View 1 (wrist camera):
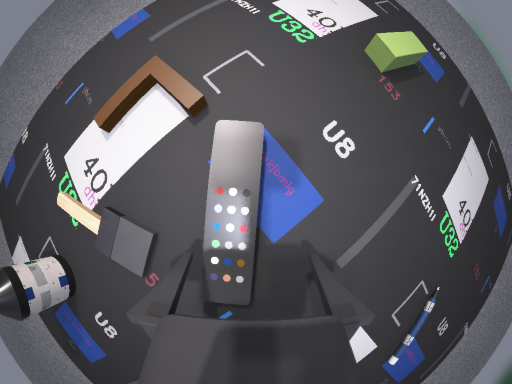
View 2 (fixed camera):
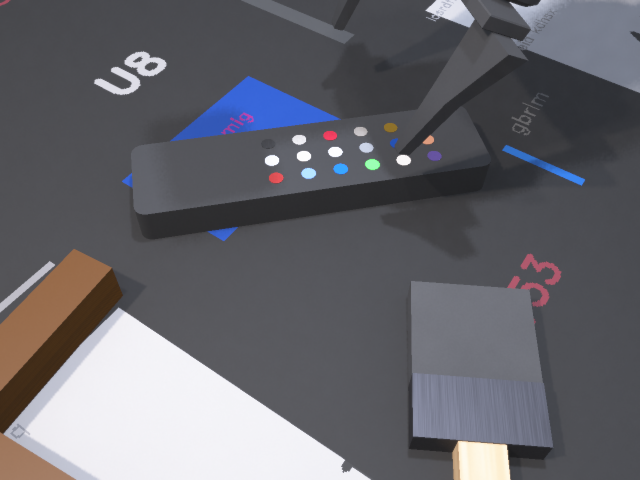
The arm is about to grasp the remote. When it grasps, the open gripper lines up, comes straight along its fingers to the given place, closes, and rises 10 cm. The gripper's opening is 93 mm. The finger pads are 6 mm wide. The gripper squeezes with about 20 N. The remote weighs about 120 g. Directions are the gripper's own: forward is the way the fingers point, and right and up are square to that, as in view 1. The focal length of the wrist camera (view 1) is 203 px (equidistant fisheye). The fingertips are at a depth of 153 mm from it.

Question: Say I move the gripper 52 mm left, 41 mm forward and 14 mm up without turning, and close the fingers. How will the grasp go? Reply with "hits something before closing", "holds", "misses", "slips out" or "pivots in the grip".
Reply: hits something before closing

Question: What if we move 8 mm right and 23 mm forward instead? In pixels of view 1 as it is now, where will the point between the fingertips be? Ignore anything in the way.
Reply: (259, 240)

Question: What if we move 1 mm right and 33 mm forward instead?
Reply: (251, 233)

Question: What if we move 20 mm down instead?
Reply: (250, 275)

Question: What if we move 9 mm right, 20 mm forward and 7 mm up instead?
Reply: (261, 235)
